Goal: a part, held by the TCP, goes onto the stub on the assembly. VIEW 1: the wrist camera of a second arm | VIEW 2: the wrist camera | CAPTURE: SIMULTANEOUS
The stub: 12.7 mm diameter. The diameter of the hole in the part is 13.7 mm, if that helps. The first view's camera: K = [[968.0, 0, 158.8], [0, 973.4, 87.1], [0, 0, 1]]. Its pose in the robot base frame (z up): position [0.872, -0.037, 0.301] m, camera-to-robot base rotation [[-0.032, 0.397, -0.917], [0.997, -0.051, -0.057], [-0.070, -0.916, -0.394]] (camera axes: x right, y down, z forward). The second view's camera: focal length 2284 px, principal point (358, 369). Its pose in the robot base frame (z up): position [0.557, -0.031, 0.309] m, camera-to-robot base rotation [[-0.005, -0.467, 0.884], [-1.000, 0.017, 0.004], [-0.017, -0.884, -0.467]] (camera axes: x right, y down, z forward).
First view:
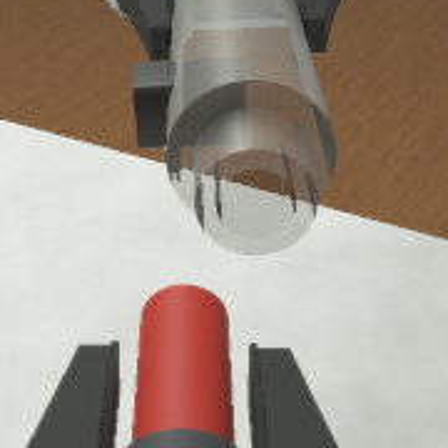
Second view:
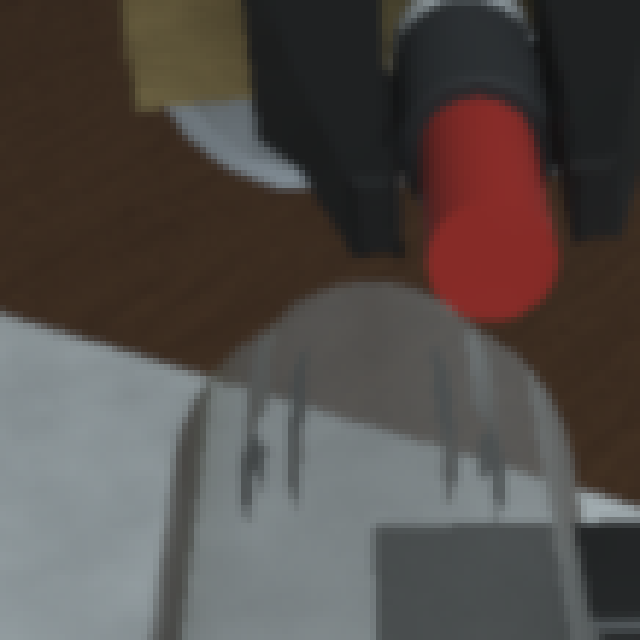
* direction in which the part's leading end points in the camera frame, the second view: [0.00, -0.44, 0.90]
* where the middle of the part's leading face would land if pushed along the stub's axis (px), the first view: (268, 313)
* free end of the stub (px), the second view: (492, 261)
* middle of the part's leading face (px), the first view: (256, 204)
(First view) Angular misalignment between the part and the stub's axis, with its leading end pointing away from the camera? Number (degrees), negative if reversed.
0
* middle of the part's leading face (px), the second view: (370, 392)
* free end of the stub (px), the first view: (184, 320)
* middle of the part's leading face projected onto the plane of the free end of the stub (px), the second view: (367, 256)
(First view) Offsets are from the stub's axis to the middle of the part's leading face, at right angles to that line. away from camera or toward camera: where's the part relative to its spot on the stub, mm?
toward camera, 0.7 mm
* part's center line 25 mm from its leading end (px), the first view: (248, 135)
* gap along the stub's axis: 29.1 mm
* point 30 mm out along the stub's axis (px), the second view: (512, 402)
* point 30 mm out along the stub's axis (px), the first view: (185, 208)
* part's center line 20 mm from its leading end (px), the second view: (372, 509)
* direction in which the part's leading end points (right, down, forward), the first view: [-0.03, 0.42, -0.91]
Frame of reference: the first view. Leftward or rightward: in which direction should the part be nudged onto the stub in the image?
Leftward
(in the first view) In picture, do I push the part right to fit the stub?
No
